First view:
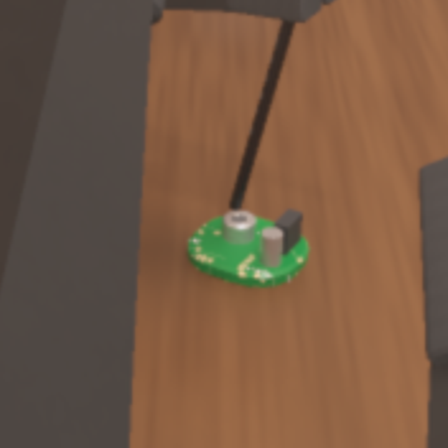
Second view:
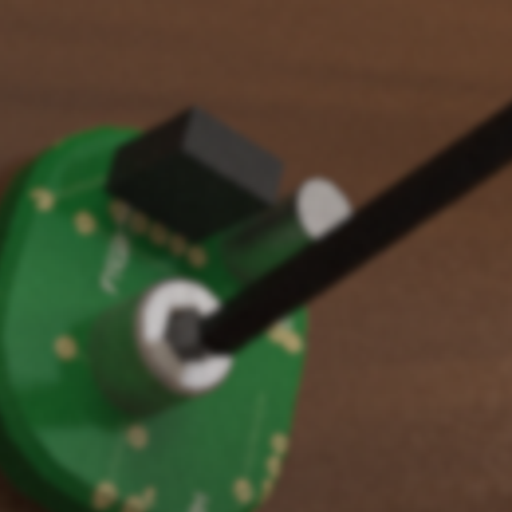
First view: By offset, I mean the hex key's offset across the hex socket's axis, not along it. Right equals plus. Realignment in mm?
1.3 mm
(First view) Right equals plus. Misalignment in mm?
-1.3 mm
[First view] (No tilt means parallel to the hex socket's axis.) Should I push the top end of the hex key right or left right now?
Left
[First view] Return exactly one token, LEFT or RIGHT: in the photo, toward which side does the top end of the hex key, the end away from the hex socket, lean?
RIGHT
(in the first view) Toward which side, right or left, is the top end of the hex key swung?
right
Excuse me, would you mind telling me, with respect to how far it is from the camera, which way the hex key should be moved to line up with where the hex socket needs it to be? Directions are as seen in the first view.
Nearer the camera
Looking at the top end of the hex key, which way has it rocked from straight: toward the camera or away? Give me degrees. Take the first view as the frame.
Toward the camera, 6°
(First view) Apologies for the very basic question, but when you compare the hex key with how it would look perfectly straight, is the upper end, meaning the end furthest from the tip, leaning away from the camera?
No
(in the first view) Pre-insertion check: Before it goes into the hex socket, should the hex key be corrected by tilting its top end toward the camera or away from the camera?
Its top end should be tilted 6° away from the camera.
